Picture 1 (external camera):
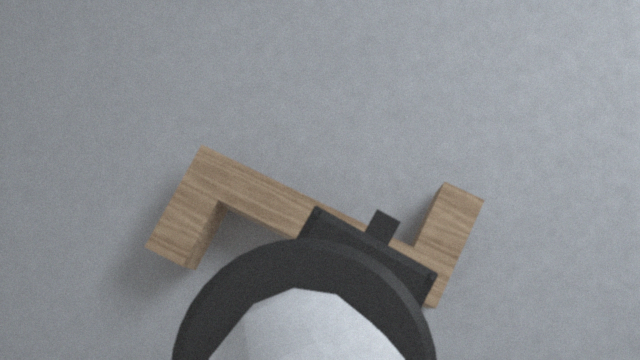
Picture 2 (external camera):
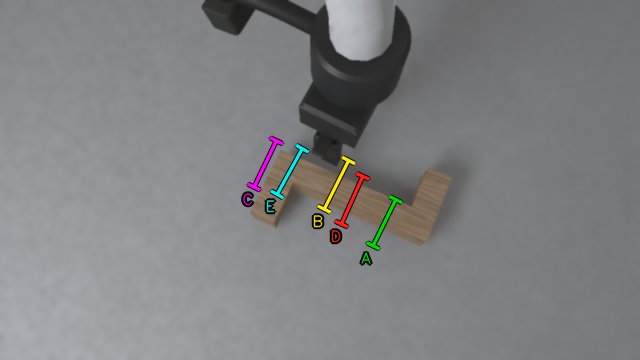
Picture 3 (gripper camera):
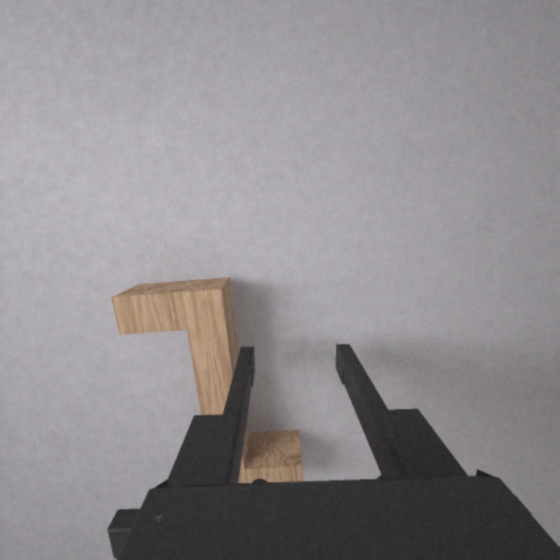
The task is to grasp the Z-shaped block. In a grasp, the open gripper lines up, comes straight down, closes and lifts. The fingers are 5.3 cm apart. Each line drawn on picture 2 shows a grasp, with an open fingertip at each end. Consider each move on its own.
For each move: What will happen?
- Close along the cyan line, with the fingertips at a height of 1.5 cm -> A finger hits the Z-shaped block on the way in.
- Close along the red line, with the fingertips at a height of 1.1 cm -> It's held firmly, and lifts cleanly.
